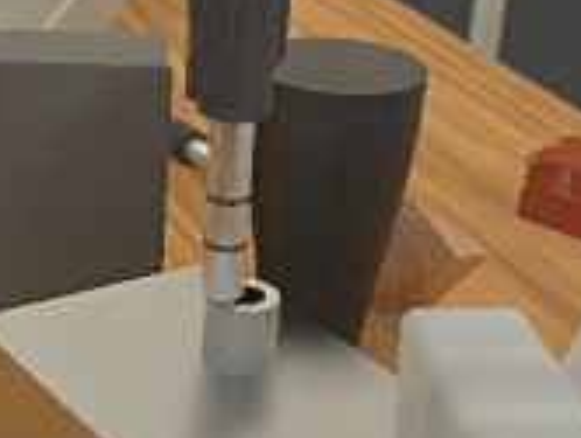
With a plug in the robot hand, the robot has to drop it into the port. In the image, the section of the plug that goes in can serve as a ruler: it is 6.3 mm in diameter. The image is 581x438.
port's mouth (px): (242, 294)
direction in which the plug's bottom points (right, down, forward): [-0.03, 0.88, 0.48]
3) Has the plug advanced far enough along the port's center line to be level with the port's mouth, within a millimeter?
yes
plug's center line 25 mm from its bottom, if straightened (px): (232, 139)
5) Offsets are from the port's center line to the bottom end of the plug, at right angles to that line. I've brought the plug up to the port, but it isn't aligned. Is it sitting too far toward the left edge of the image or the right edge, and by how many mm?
The left edge, 3.1 mm
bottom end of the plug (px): (221, 296)
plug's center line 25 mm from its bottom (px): (230, 142)
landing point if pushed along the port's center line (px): (221, 298)
